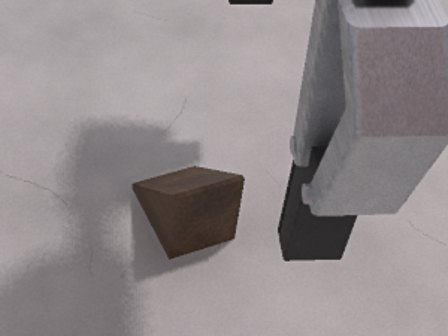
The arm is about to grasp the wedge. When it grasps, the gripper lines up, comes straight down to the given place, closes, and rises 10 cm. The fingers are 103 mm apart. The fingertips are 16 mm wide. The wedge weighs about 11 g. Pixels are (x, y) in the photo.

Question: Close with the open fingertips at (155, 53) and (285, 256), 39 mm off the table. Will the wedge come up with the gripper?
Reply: No
